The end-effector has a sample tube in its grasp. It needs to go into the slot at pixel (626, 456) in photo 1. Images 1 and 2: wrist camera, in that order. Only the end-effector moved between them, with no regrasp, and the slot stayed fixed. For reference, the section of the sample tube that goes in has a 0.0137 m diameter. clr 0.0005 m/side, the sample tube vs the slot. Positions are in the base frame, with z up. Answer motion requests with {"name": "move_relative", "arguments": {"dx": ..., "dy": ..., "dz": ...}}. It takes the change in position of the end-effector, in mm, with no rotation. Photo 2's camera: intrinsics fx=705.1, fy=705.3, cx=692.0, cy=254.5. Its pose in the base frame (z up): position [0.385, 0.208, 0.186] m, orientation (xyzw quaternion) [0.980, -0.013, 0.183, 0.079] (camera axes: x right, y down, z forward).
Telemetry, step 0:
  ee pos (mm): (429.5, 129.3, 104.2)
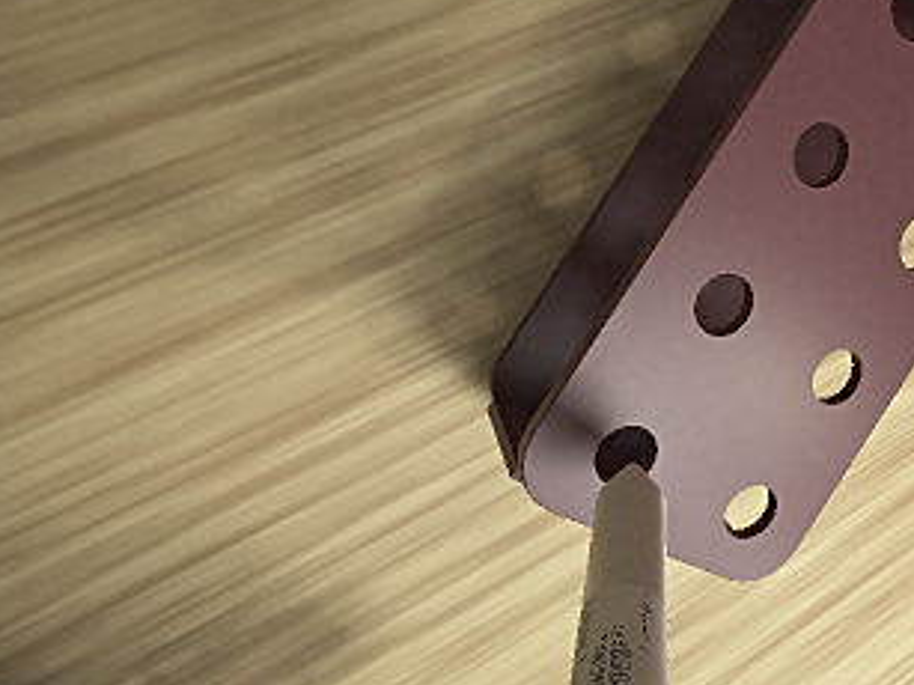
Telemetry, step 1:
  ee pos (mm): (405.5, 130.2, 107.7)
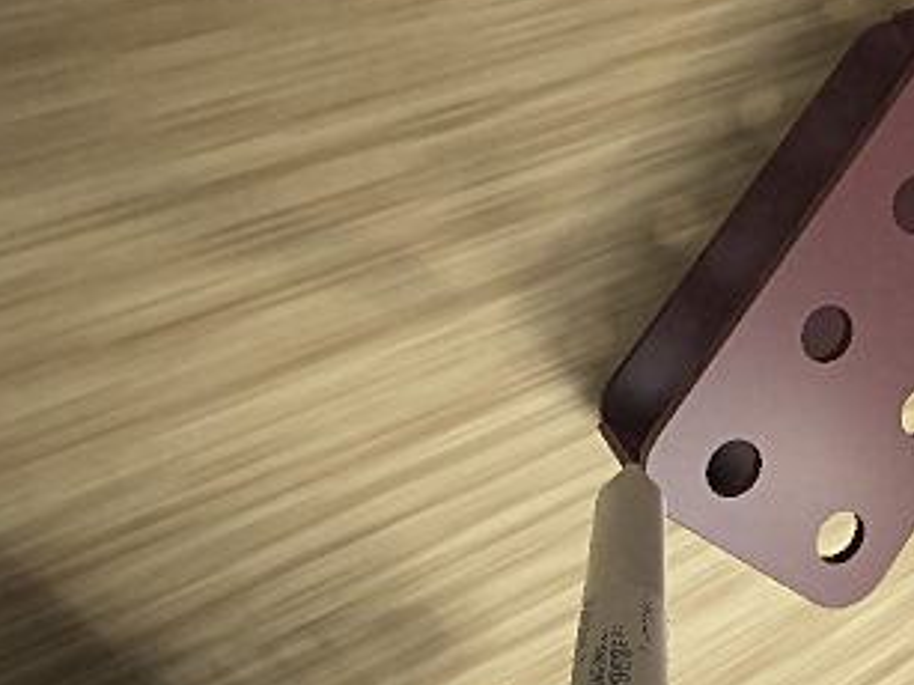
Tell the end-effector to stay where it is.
{"name": "move_relative", "arguments": {"dx": 0.0, "dy": 0.0, "dz": 0.0}}
